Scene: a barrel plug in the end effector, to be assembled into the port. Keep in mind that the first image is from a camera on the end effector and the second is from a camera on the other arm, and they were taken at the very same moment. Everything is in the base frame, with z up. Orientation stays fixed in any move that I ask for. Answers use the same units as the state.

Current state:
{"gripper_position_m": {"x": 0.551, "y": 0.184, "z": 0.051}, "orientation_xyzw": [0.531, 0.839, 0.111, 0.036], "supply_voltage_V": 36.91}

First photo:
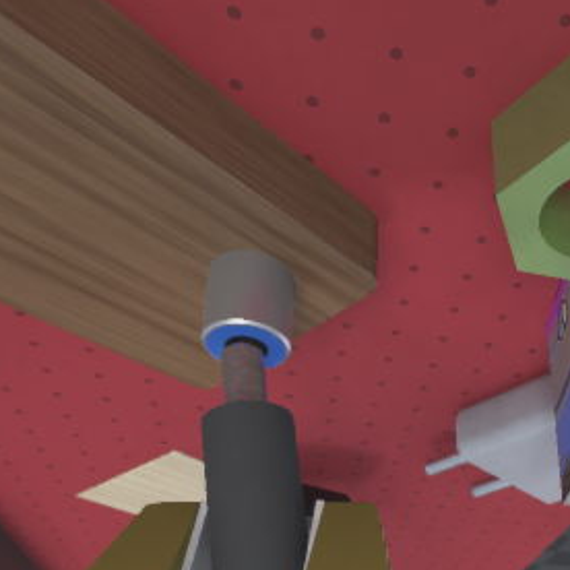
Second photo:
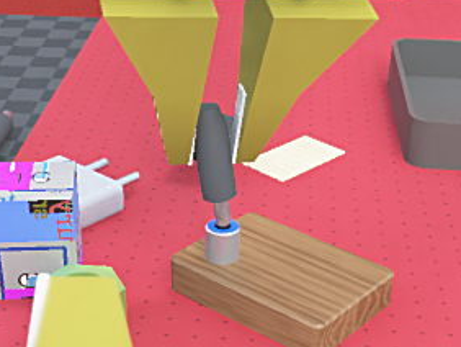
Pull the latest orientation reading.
[0.531, 0.839, 0.111, 0.036]
